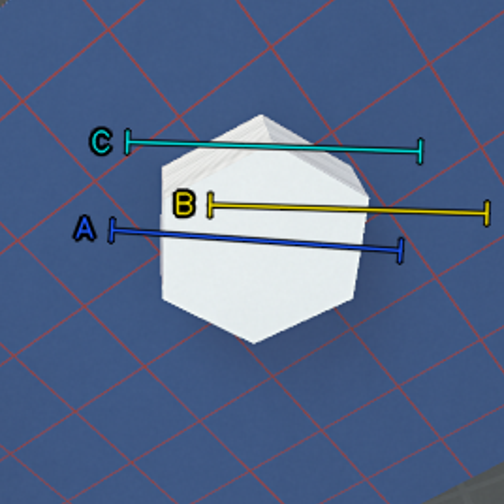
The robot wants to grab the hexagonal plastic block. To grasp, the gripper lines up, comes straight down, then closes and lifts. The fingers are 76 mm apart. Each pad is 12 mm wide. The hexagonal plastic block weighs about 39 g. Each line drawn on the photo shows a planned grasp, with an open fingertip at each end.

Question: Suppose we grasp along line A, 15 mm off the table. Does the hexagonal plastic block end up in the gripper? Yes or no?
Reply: Yes
